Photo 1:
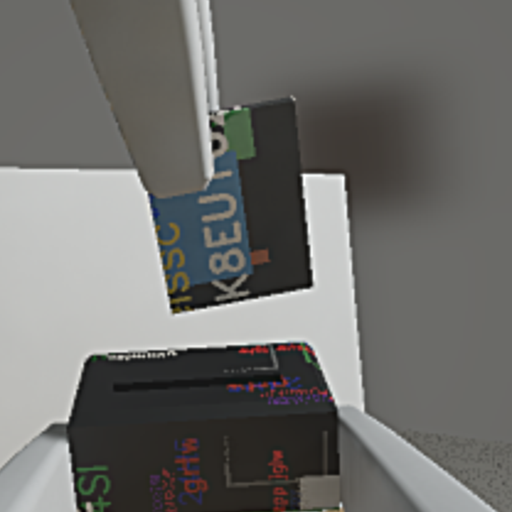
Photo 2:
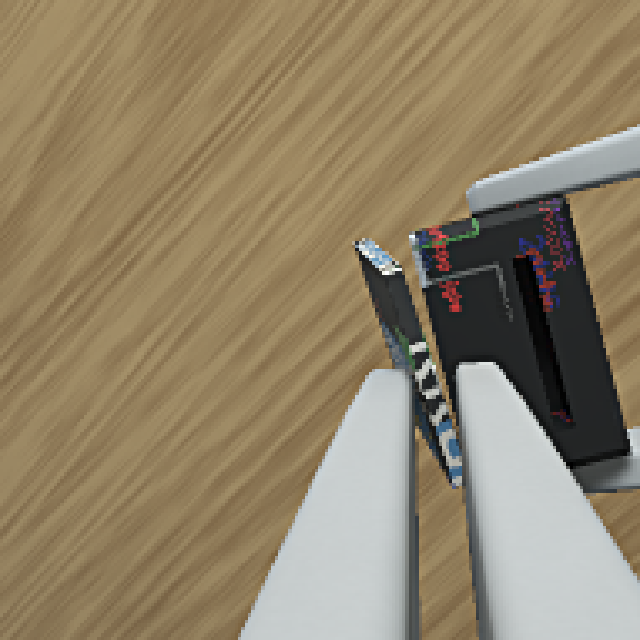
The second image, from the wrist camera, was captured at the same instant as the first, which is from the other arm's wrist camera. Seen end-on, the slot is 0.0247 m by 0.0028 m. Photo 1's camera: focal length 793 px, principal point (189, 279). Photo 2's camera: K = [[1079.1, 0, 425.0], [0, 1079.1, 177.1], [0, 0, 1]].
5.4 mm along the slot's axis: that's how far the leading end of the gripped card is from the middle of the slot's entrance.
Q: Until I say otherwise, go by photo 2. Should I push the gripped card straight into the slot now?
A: Not yet. Swing the gripped card's tail end 9° left and 4° up in the image, pivoting on its leading end. Twist it 4° clockwise, as seen from its tail end. Move the gripped card 21.2 mm right and 3.2 mm down in the image. Then push it straight in.

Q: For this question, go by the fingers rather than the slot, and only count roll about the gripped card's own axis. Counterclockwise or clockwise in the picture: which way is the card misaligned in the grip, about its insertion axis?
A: counterclockwise

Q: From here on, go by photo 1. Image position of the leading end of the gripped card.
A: (242, 298)

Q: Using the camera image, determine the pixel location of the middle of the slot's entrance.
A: (197, 382)

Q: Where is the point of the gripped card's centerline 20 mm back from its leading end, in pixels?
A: (225, 187)

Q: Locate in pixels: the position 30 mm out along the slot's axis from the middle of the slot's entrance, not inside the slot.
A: (184, 180)

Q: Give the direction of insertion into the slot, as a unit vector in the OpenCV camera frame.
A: [0.06, 0.95, 0.31]

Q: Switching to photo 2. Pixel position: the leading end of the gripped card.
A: (388, 325)

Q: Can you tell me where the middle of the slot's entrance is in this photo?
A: (543, 343)

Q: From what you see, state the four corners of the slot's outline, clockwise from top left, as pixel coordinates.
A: (511, 259), (530, 254), (575, 428), (555, 432)

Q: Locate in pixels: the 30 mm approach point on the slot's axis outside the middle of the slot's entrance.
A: (573, 379)

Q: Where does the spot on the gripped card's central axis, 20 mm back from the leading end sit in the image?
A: (410, 355)

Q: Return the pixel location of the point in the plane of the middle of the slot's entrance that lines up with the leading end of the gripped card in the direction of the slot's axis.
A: (389, 320)

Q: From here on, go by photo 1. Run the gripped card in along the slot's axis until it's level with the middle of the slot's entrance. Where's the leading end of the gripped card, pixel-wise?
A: (243, 328)

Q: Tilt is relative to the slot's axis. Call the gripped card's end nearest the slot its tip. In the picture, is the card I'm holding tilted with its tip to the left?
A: No

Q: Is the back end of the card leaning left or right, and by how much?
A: Left, 6°
